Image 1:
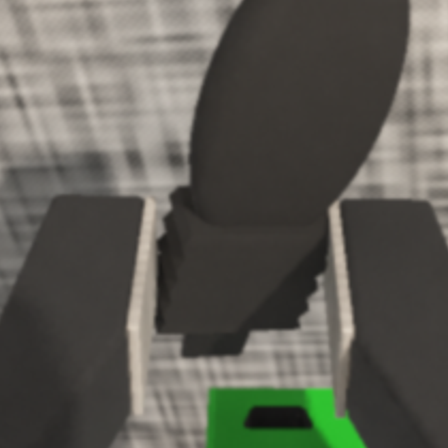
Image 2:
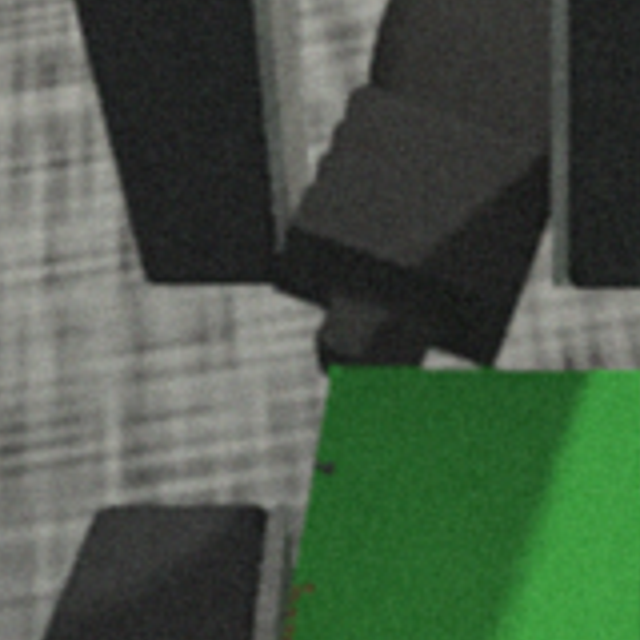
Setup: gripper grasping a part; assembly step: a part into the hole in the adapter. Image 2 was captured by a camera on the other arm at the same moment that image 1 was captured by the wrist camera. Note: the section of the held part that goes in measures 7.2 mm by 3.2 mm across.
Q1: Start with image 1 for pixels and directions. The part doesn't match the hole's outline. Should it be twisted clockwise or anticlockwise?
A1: clockwise
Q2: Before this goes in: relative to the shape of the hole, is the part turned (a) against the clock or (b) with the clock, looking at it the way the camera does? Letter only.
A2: a
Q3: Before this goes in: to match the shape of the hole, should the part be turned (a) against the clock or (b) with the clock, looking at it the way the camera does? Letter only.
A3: b
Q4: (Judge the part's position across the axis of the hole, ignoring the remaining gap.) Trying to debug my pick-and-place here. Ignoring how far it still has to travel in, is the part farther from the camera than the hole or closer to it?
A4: Farther
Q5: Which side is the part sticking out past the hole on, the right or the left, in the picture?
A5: left
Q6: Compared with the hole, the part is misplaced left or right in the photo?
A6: Left
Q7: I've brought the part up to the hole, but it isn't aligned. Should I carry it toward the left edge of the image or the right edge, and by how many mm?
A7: The right edge, 7.9 mm
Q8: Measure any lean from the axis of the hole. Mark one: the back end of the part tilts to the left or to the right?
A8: right
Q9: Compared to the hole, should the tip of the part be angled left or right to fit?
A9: Right.
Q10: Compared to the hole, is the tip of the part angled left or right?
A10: Left.
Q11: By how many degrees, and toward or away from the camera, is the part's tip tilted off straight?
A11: 12 degrees, away from the camera.
